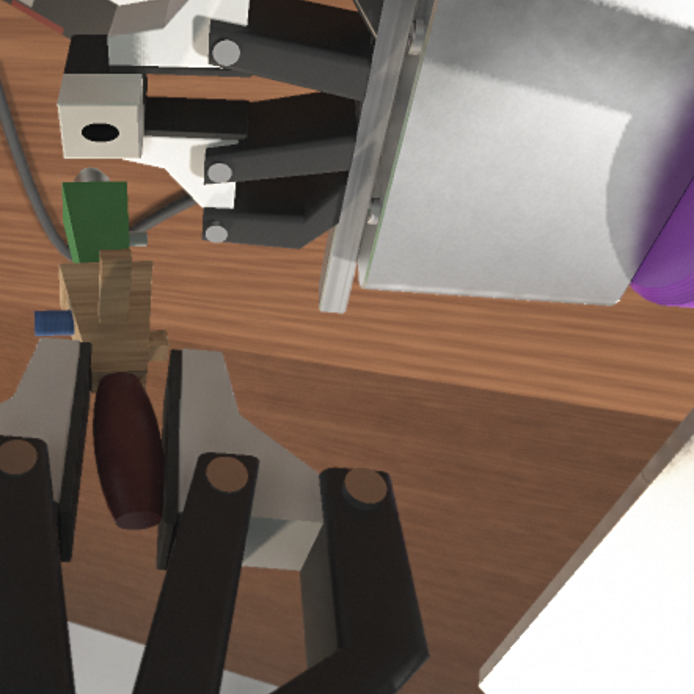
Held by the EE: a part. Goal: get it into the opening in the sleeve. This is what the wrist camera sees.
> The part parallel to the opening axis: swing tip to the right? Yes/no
yes

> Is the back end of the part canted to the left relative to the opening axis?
no

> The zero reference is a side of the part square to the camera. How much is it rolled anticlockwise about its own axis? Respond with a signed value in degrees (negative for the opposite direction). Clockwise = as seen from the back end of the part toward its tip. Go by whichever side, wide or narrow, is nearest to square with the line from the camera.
-7.7

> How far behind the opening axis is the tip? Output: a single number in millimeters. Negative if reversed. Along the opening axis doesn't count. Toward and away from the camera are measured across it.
4

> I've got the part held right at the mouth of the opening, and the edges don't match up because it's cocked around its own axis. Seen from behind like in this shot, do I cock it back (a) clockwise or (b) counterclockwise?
b

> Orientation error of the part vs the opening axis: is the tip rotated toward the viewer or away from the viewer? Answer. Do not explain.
away
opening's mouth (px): (100, 132)
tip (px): (90, 172)
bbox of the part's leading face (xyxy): [80, 167, 100, 177]
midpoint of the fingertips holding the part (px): (129, 373)
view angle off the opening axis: 34.1°
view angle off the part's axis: 32.5°
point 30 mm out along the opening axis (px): (83, 246)

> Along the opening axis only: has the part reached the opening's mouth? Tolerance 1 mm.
no
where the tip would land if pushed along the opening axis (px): (93, 149)
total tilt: 10.5°
